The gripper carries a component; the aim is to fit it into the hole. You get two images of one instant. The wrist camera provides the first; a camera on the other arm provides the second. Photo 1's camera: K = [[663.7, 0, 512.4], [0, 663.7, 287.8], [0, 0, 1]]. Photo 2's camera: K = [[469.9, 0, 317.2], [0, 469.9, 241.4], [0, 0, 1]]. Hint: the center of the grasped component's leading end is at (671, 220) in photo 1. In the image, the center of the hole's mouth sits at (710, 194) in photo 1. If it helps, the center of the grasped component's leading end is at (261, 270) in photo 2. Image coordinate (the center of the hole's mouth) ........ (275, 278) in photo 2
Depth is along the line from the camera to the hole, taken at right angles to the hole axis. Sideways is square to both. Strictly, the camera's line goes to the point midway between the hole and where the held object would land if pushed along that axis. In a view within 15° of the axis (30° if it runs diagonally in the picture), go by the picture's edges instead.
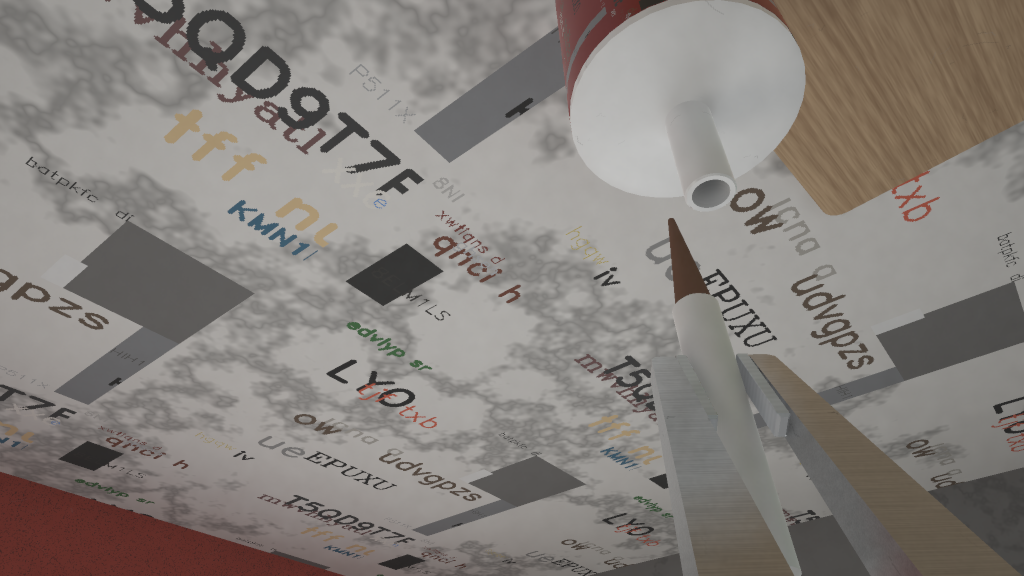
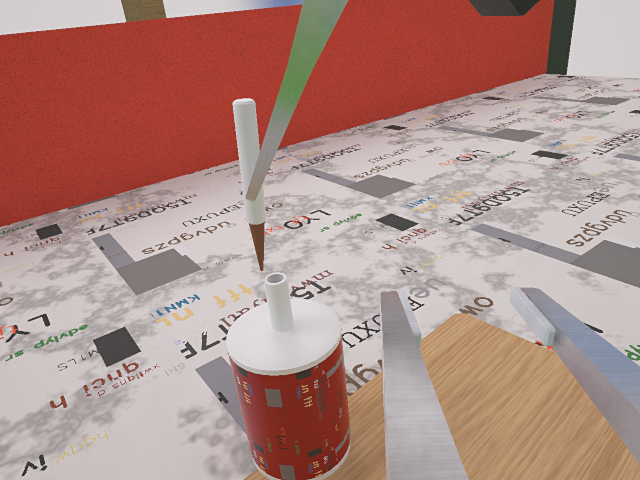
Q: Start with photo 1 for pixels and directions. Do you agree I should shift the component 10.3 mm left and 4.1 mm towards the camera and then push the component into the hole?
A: Not yet. That move goes the wrong way. Swing the component's tail end 3° away from the camera, pivoting on its tip. Move the component 10.3 mm right and 4.1 mm towards the camera. Then slide it straight in.
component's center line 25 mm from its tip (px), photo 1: (692, 296)
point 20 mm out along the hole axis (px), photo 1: (730, 257)
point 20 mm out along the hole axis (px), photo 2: (269, 242)
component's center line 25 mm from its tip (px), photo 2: (257, 226)
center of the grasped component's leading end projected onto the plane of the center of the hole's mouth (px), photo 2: (262, 271)
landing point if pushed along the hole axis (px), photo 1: (670, 218)
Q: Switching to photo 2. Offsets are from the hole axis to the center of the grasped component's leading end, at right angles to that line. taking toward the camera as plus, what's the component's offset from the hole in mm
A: -9.4 mm
